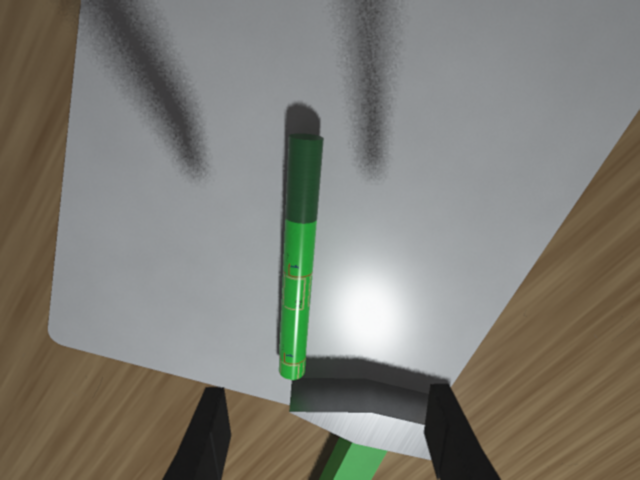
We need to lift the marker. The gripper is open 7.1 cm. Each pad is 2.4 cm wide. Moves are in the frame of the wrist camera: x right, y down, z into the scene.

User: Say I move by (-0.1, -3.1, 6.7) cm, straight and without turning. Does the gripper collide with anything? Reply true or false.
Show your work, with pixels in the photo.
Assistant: Path of the gripper's tip: (327, 410) to (324, 296)
Height above the table: 9.0 cm to 1.6 cm
Nothing is in the way.
Answer: false

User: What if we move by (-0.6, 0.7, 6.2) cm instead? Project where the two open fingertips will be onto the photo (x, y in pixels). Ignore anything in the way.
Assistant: (244, 372) and (381, 371)

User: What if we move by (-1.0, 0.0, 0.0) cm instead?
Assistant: (199, 411) and (397, 408)

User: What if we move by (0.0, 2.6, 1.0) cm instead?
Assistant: (234, 467) and (419, 464)

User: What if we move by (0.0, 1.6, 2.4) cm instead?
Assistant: (241, 424) and (410, 422)

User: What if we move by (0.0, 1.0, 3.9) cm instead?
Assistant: (248, 396) and (403, 394)

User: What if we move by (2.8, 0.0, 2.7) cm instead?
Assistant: (308, 384) and (475, 381)

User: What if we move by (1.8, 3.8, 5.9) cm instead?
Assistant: (290, 436) and (430, 434)

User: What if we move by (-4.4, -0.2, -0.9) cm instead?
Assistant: (91, 416) and (303, 413)
